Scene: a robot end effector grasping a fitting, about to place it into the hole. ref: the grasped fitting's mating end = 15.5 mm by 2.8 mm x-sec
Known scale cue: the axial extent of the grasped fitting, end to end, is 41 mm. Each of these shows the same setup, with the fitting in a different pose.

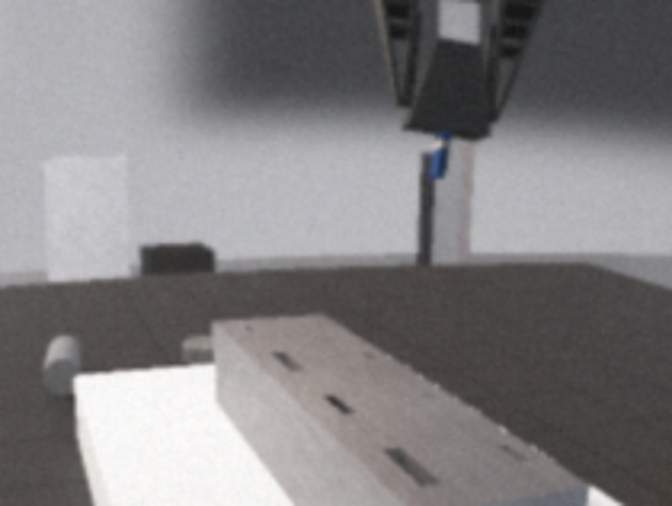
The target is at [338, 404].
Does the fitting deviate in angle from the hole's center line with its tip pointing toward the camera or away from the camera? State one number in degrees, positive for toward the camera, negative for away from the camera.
5.2

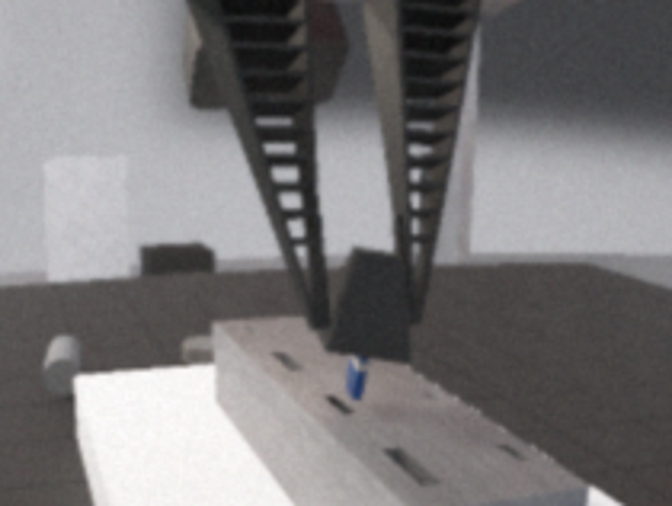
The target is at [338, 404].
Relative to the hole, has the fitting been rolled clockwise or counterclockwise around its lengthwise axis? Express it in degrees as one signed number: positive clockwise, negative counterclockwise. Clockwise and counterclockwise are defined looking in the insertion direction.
14.5
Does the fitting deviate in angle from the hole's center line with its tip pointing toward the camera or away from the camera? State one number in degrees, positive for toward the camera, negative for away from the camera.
3.5
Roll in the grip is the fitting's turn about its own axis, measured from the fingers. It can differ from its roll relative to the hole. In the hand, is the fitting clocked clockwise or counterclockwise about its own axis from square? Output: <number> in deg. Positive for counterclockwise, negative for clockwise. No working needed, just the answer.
-14.5

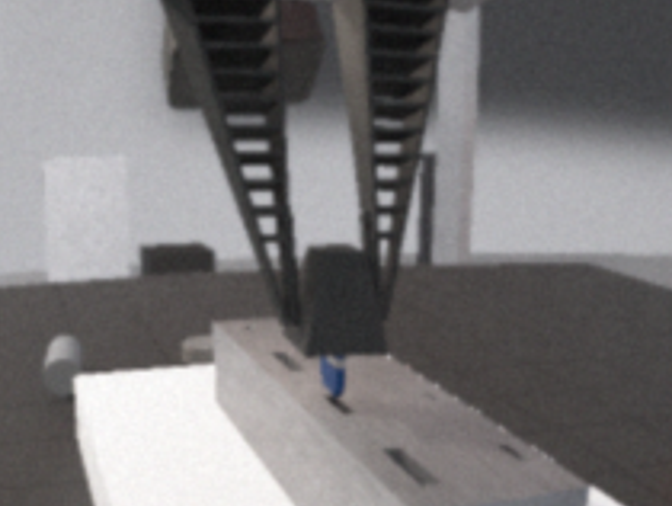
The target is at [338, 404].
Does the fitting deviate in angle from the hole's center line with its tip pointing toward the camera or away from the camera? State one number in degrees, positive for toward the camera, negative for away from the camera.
0.1

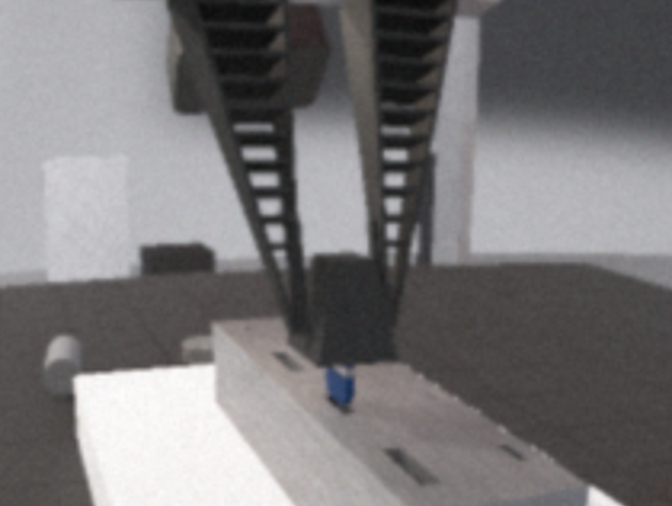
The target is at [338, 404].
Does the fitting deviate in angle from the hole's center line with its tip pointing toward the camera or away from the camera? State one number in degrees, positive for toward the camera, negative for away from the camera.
0.0

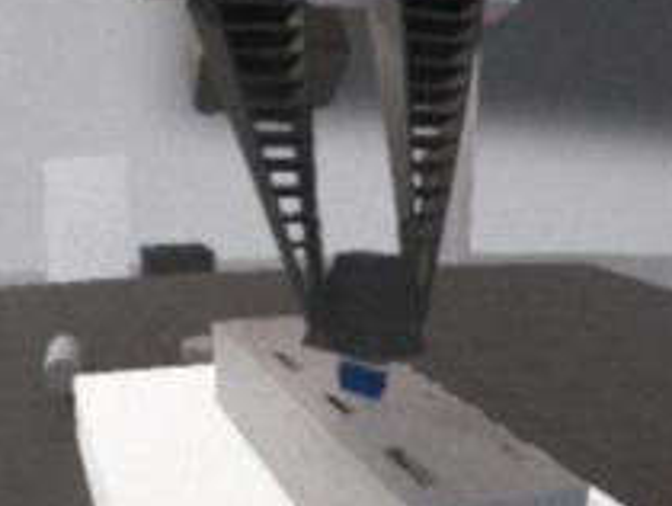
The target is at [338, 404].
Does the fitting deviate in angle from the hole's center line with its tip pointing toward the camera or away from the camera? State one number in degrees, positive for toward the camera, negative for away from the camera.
0.3

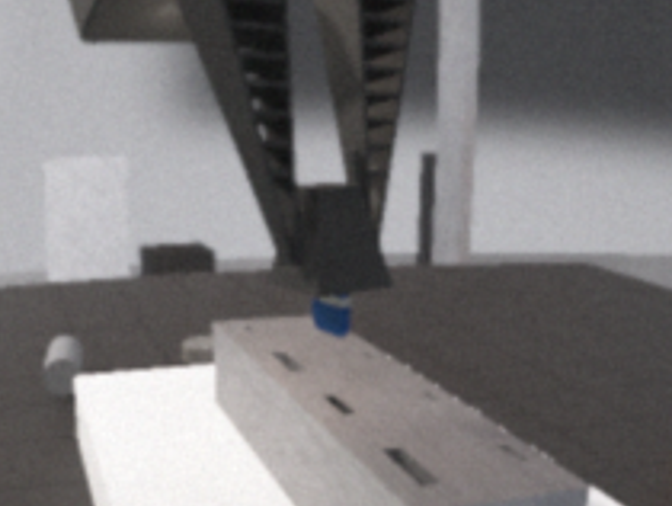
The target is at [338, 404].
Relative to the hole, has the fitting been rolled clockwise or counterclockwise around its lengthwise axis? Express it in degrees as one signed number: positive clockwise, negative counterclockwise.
-10.8
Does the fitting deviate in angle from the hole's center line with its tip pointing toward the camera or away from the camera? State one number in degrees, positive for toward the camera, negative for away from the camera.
-1.2
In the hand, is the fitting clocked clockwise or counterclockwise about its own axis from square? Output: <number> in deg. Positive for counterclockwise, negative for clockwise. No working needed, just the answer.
-9.0

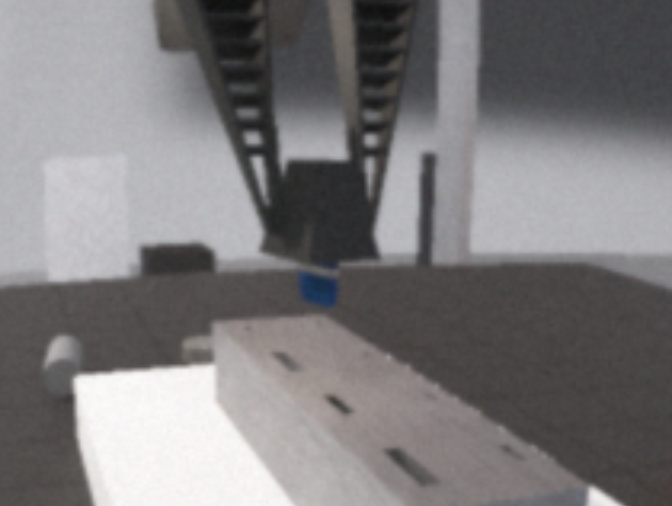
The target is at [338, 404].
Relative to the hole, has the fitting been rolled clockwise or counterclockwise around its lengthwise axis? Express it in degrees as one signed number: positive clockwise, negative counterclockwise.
-13.4
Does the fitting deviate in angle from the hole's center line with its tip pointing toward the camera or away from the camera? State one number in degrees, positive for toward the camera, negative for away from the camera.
0.4
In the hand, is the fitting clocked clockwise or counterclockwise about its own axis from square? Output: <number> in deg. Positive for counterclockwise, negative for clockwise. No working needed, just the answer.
13.4

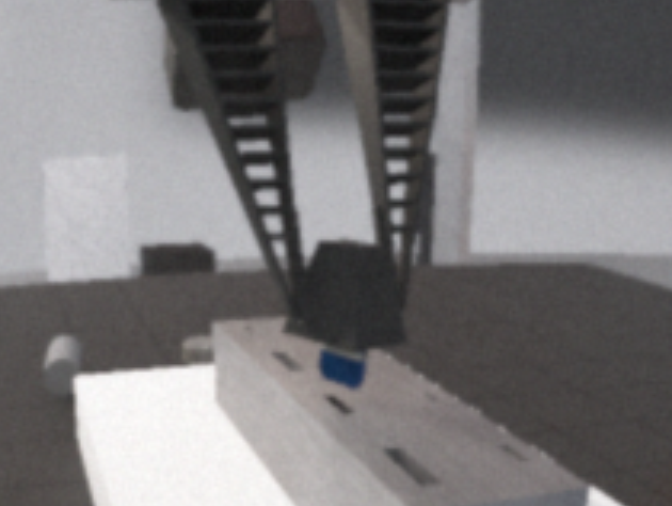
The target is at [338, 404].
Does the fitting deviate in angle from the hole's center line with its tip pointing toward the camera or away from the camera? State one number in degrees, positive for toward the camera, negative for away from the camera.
0.9
